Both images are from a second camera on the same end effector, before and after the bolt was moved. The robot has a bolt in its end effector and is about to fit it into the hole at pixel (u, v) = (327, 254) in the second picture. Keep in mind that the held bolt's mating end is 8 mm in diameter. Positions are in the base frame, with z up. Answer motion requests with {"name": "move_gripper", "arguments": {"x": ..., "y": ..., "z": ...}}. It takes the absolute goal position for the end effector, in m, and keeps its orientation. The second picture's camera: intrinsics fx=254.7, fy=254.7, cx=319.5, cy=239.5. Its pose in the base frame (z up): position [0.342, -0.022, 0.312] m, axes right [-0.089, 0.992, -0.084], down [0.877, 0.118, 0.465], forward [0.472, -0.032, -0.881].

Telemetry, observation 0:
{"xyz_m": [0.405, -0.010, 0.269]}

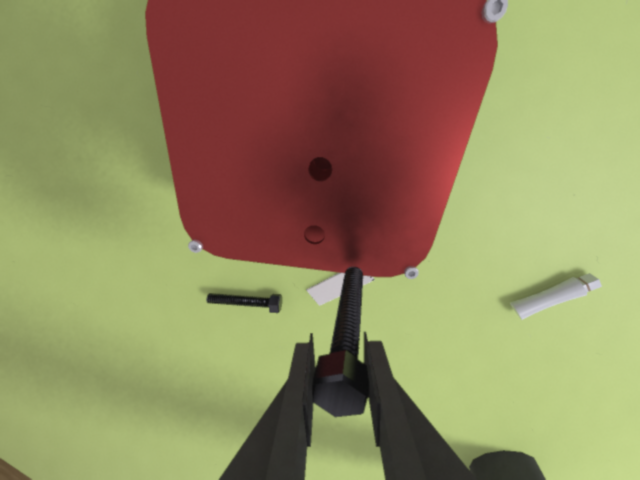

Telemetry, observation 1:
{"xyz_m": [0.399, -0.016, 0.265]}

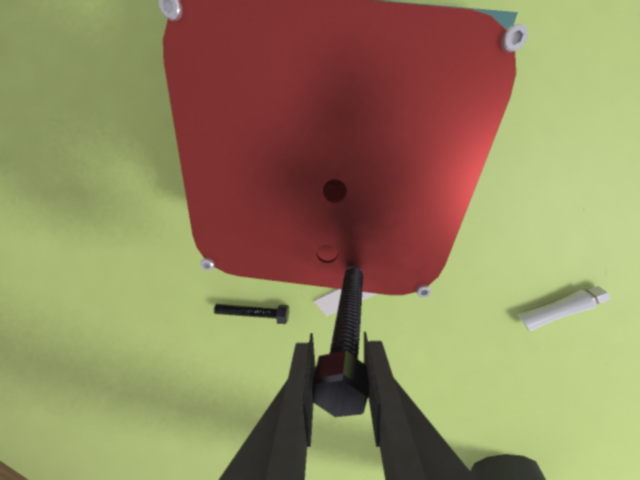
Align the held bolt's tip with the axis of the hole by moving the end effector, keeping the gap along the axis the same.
{"name": "move_gripper", "arguments": {"x": 0.393, "y": -0.028, "z": 0.265}}

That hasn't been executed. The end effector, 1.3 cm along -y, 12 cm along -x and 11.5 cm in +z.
{"name": "move_gripper", "arguments": {"x": 0.279, "y": -0.029, "z": 0.380}}

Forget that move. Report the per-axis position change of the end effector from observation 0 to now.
[-0.006, -0.006, -0.004]
